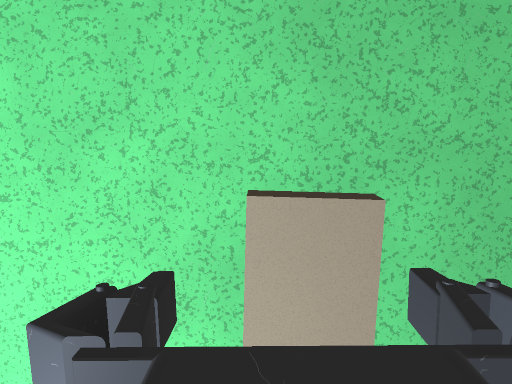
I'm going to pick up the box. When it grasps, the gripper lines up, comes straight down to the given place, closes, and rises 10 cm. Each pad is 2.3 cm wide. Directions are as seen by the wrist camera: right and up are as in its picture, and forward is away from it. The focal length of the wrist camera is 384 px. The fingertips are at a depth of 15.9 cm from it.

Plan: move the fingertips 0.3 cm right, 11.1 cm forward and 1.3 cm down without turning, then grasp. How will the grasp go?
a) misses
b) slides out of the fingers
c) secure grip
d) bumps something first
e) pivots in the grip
d

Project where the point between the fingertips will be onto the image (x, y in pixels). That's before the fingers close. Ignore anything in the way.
[280, 271]

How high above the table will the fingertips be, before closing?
0.8 cm

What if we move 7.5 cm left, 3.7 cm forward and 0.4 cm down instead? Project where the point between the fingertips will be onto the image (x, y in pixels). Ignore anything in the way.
[136, 282]

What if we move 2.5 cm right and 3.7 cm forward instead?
[333, 276]

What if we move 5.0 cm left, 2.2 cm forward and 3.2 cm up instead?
[180, 216]

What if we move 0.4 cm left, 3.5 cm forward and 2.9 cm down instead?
[277, 334]
